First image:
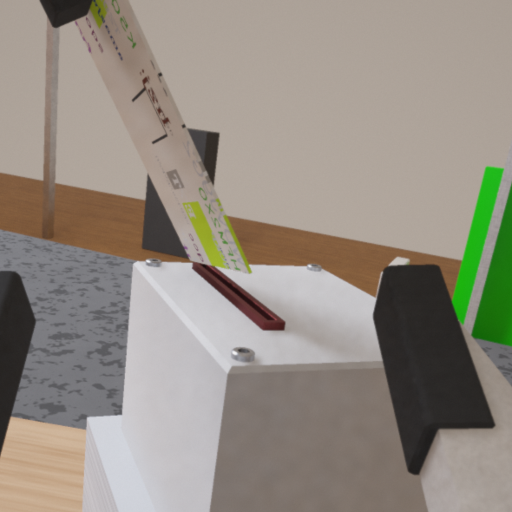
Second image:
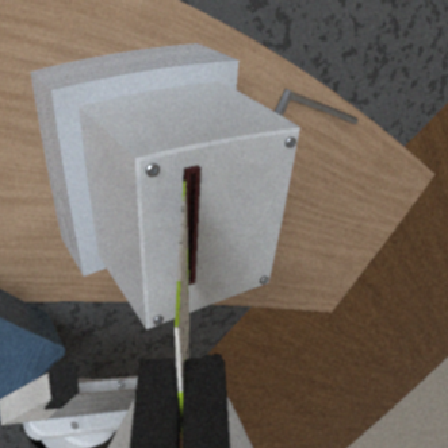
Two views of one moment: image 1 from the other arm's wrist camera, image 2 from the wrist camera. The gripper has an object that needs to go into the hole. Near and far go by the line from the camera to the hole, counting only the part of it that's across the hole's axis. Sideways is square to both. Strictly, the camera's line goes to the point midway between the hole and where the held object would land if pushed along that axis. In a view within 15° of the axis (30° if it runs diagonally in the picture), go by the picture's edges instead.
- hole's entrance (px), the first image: (232, 288)
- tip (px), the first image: (217, 266)
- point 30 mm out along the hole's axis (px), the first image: (246, 183)
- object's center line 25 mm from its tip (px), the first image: (178, 184)
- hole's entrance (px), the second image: (191, 232)
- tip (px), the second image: (186, 246)
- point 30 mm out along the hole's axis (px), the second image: (232, 277)
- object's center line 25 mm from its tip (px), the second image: (185, 279)
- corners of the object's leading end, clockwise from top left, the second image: (183, 184), (185, 184), (189, 299), (187, 299)
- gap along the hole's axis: 6.4 mm
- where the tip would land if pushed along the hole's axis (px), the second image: (178, 237)
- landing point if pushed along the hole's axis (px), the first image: (214, 287)
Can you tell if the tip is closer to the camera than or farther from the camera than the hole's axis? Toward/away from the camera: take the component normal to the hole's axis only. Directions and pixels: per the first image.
closer
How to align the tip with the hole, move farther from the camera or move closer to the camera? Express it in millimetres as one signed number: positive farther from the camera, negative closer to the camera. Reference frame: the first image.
2.4
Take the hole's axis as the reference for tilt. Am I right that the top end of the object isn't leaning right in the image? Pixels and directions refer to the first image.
Yes
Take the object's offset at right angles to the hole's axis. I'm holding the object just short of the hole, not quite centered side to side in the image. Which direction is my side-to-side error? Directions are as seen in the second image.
Leftward.
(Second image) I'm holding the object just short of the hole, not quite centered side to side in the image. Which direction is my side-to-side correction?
Rightward.
